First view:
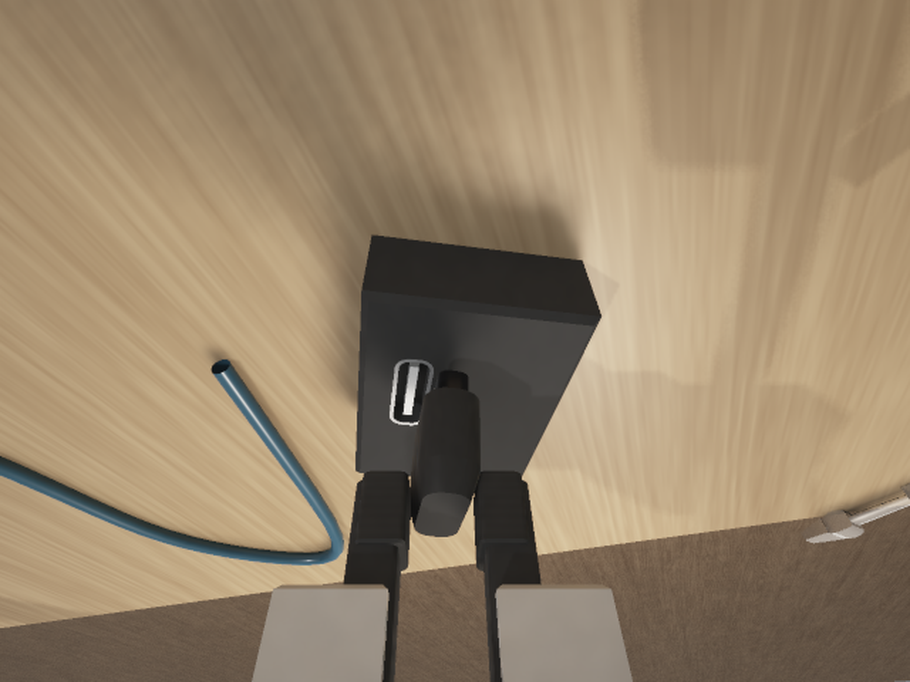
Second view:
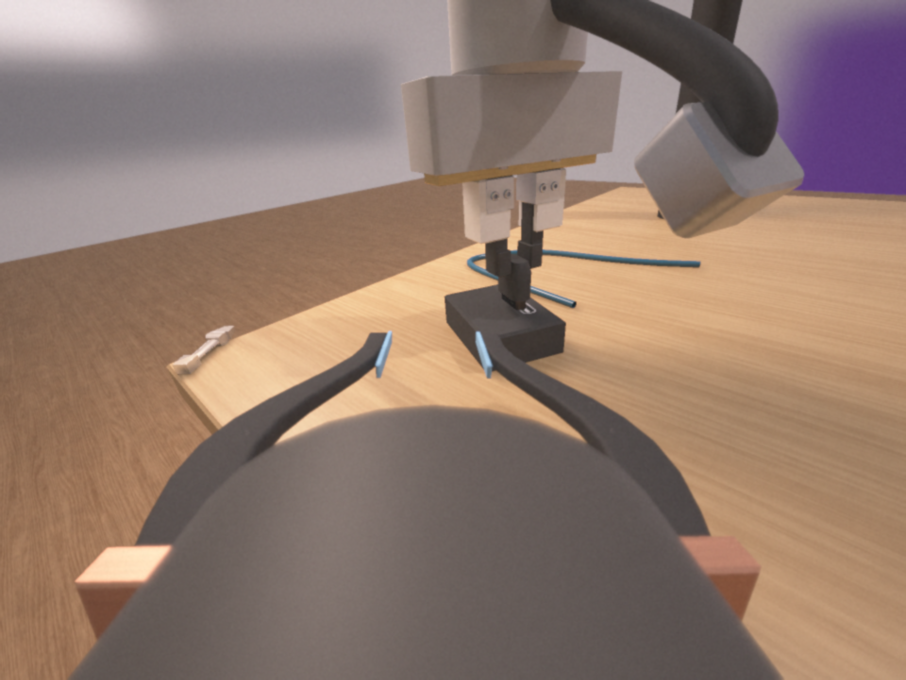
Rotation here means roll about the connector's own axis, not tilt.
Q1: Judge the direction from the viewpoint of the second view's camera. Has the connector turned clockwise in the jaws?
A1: yes

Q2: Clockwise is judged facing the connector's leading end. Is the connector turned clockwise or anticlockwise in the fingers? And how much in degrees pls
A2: anticlockwise, 9 degrees

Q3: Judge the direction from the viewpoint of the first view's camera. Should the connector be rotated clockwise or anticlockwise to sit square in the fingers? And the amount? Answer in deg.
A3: anticlockwise, 9 degrees
